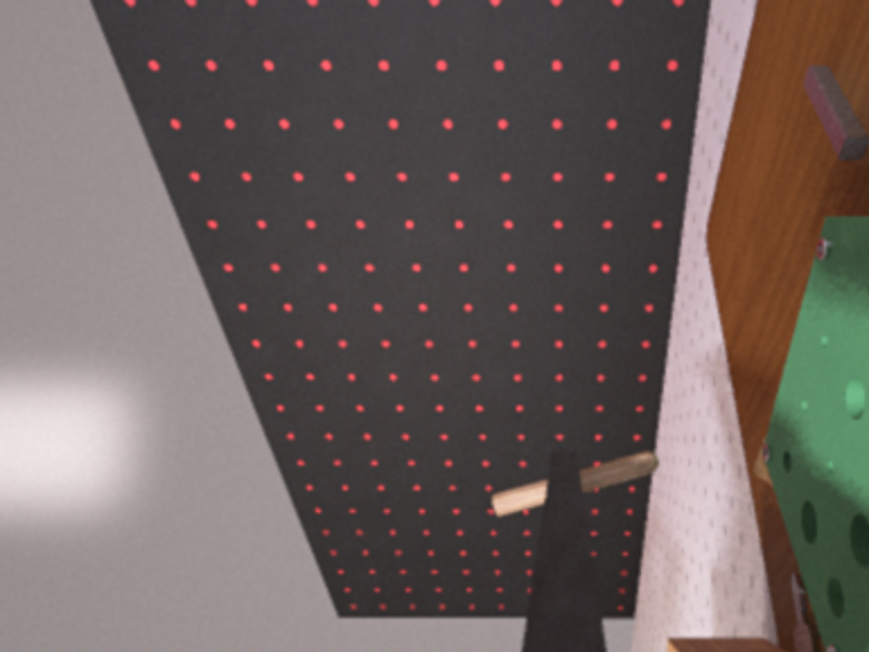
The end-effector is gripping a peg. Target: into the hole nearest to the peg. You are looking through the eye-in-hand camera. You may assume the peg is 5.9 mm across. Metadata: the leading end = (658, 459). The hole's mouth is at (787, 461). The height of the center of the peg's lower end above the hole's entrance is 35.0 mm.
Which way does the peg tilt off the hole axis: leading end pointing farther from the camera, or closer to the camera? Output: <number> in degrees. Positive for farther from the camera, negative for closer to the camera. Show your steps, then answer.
If it were straight, the peg would be seen about 82° from end-on
It's seen about 86° from end-on
Its rear end leans 86 - 82 = 4° farther from the camera, so its leading end points closer to the camera
Answer: -4
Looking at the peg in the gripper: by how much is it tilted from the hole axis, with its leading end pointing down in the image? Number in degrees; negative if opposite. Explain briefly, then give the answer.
Leading end at (658, 459)
30 mm back along its center line: (551, 489)
If it were straight, that would be at (546, 459)
The difference has a component of 30.5 px down in the image
At about 3.75 px/mm, that's 30.5 / 3.75 = 8.1 mm
Its rear end leans asin(8.1 / 30) = 16° that way, so its leading end points up in the image
Answer: -16
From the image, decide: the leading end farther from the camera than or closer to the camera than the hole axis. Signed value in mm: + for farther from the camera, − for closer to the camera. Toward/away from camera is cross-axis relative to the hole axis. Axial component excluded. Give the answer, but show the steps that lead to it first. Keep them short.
Leading end at (658, 459), hole at (787, 461)
Gap along the axis ≈ 35.0 mm
Pushed straight in, it lands at (788, 460)
Its miss has a component of 1.3 px closer to the camera
Scale that way ≈ 1.25 px/mm
Offset = 1.3 / 1.25 = 1.0 mm
Answer: -1.0
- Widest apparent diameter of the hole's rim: 24 px
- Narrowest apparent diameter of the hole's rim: 8 px
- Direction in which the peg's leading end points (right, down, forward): [0.96, -0.28, -0.03]
